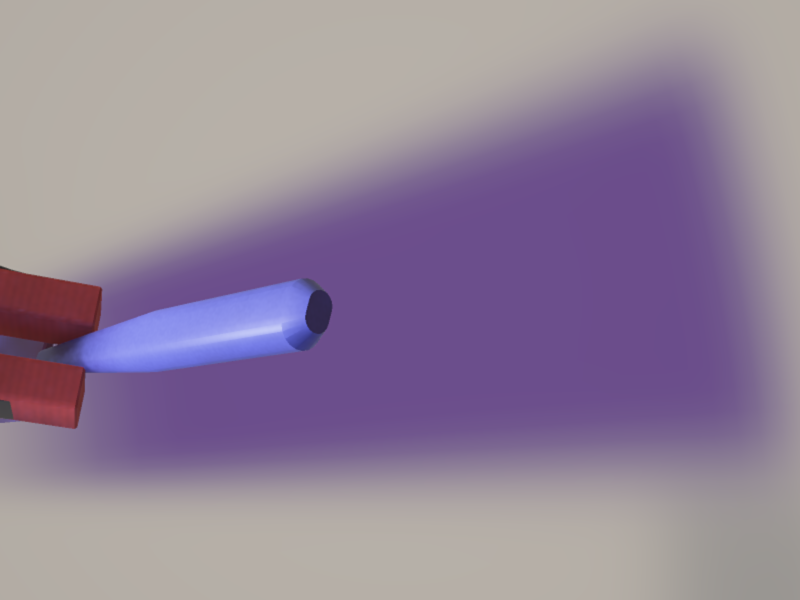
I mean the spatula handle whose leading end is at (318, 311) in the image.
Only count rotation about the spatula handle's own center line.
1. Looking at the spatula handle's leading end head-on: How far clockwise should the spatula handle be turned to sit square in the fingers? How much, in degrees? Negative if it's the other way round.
-4

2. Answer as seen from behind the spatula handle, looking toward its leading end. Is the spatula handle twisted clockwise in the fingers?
No

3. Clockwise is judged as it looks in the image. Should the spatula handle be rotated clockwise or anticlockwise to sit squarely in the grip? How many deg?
4 degrees anticlockwise

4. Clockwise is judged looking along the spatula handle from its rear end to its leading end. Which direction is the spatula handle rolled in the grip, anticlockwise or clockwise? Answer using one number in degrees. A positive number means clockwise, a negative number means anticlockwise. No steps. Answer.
-4
